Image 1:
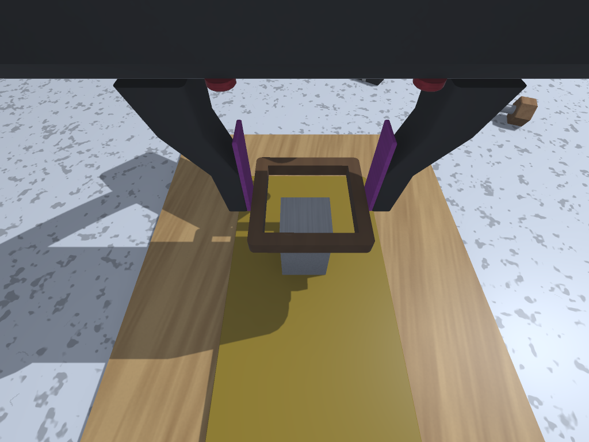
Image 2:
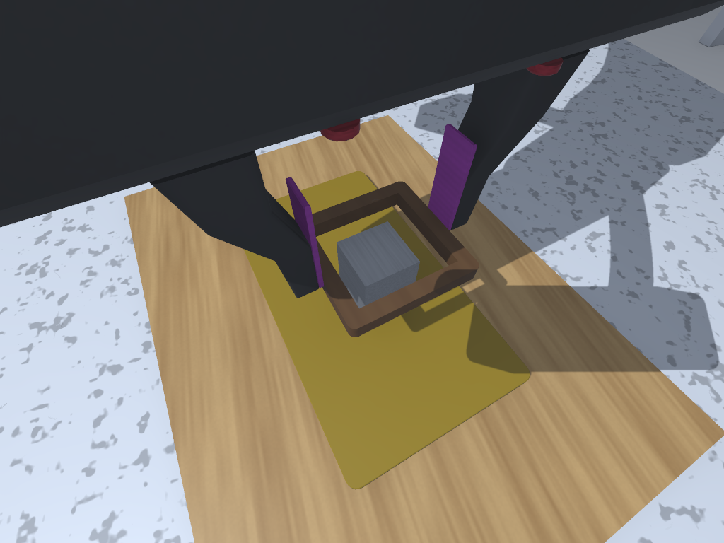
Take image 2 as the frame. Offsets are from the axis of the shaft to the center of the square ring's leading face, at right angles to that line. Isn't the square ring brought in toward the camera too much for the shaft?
Yes
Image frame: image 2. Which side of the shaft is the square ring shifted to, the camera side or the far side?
The camera side, 3.1 mm.
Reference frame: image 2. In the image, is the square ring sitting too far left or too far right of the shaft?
Right
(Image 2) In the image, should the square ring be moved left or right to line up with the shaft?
Left
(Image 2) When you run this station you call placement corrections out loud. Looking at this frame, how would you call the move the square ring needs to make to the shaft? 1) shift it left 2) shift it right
1
